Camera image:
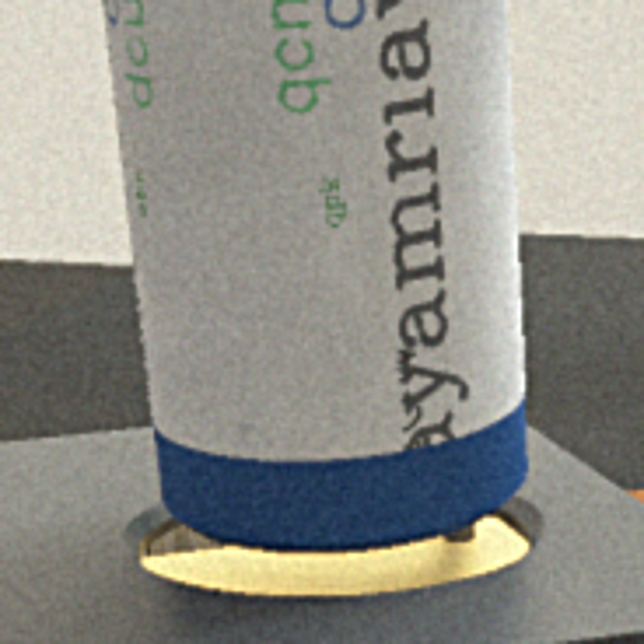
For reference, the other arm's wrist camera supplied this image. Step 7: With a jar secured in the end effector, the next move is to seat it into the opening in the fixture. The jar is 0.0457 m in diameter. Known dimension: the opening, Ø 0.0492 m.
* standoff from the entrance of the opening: 4.2 mm
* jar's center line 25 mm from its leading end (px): (329, 297)
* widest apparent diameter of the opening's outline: 391 px
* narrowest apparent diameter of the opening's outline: 115 px
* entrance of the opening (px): (334, 527)
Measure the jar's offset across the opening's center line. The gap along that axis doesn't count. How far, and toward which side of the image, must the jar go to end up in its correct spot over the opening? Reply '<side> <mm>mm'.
left 1.6mm
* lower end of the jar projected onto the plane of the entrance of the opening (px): (347, 527)
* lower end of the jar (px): (346, 495)
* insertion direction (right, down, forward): [0.02, 0.91, 0.41]
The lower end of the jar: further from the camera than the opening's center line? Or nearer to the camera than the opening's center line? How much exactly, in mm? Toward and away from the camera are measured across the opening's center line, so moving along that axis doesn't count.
0.1 mm nearer
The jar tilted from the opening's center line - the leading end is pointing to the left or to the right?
right
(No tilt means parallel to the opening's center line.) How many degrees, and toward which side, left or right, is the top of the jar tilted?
2.5 degrees, left
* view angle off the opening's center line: 73.0°
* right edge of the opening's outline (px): (529, 521)
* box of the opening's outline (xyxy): [138, 473, 529, 590]
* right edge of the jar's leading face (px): (511, 482)
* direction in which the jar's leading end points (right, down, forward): [0.06, 0.89, 0.46]
